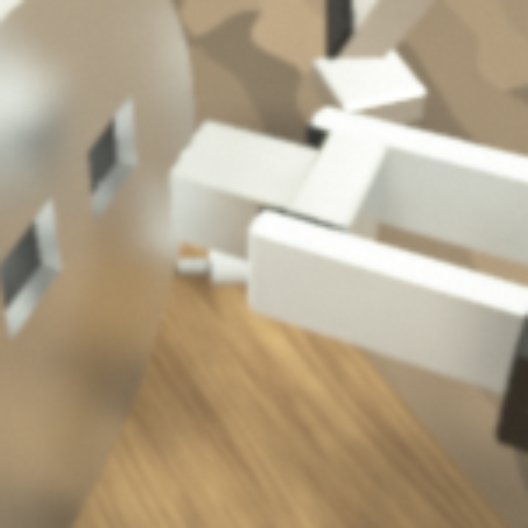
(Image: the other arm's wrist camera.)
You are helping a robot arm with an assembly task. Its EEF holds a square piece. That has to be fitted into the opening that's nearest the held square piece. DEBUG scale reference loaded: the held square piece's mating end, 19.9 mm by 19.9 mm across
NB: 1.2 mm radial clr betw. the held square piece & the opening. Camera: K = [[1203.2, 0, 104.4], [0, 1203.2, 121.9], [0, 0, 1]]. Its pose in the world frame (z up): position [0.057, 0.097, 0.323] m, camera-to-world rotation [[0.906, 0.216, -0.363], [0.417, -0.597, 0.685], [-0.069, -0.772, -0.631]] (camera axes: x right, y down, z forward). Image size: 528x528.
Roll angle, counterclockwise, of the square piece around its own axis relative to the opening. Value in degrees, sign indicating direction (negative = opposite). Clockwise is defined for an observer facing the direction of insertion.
0
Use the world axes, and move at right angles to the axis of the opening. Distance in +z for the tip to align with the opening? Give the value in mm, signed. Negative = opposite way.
0
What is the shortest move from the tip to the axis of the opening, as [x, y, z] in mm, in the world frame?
[0.0, -0.4, -0.1]
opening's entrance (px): x=113, y=159
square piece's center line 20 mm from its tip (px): x=269, y=203
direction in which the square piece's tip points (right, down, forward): [-0.89, -0.25, 0.39]
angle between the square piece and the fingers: 0°
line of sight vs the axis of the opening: 68°
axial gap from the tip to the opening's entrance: 19 mm
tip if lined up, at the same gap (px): x=187, y=180
